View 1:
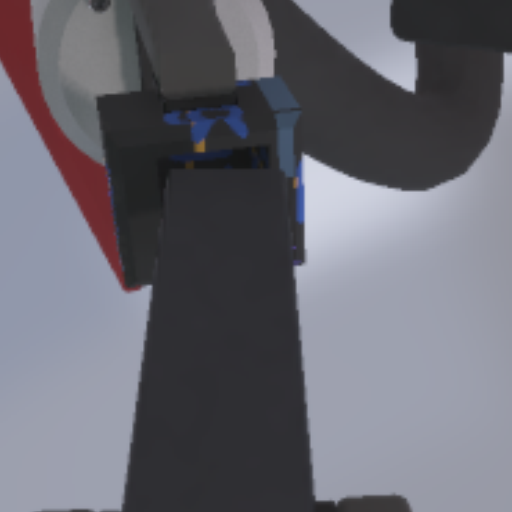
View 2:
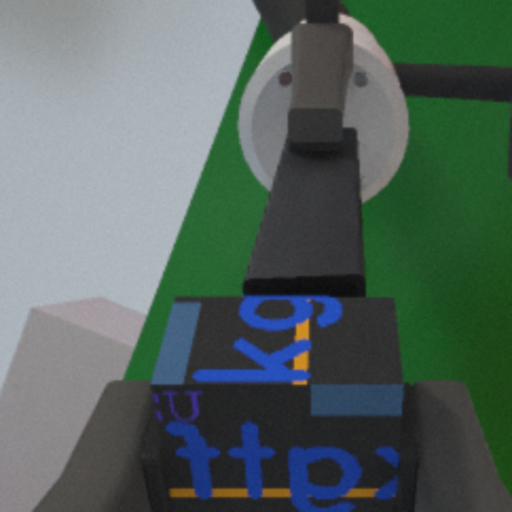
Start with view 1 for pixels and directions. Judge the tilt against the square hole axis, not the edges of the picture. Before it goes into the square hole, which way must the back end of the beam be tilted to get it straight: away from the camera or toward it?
The back end must be tilted 4° away from the camera.
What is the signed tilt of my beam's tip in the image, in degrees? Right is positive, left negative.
10°
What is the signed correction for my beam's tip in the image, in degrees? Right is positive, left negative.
-10°
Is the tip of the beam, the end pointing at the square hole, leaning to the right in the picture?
Yes
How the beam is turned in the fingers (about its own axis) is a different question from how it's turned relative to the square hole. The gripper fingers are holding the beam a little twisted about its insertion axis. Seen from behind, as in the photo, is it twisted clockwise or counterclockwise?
Clockwise
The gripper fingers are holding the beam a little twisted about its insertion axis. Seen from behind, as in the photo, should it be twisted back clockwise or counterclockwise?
Counterclockwise
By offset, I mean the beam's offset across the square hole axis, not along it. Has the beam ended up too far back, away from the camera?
No
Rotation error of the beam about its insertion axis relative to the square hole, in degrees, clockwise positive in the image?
+3
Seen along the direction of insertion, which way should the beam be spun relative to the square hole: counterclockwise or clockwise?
It should be spun counterclockwise.
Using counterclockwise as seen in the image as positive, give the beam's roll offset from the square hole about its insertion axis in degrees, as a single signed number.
-3
